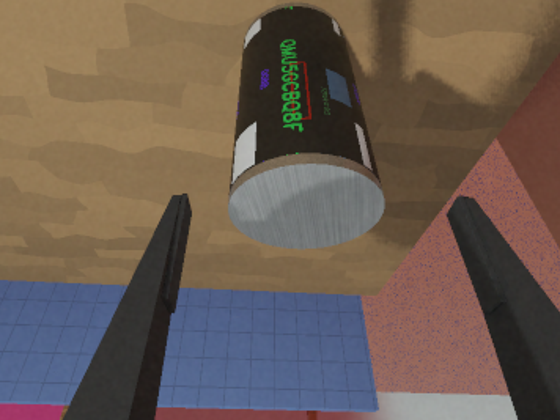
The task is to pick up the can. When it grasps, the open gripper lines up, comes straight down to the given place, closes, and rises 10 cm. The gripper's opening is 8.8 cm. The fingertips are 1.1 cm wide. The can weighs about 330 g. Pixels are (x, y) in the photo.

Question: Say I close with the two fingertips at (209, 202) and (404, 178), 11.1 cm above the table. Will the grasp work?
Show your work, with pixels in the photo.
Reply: Way in: clear.
The fingers overlap it by 1.1 cm from their tips.
Width at the pads: 6.5 cm
Once gripped, the pads press on it head-on.
Weight: about 330 g
Center of mass: (298, 113), 0.1 cm horizontally from the middle of where it's gripped
The pads can hold that.
Answer: Yes
